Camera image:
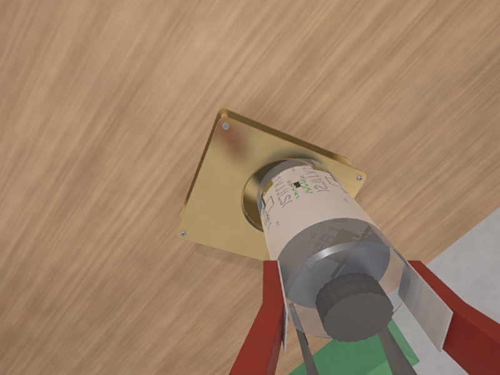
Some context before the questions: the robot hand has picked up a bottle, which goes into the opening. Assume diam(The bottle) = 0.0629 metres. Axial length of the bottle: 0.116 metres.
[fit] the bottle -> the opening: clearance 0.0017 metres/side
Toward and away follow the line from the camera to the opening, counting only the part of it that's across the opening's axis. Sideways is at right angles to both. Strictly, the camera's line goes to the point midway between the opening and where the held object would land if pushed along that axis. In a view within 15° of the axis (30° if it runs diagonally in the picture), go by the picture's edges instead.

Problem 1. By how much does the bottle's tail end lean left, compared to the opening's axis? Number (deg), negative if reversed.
+0.7
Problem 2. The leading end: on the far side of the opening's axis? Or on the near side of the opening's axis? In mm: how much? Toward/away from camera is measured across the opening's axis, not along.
Near side, 1 mm
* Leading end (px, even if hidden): (296, 194)
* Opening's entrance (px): (284, 199)
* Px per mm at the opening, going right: 1.3
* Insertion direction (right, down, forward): [-0.10, -0.46, 0.88]
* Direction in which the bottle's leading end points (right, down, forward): [-0.09, -0.46, 0.89]
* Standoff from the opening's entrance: 2 mm
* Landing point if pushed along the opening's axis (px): (295, 193)
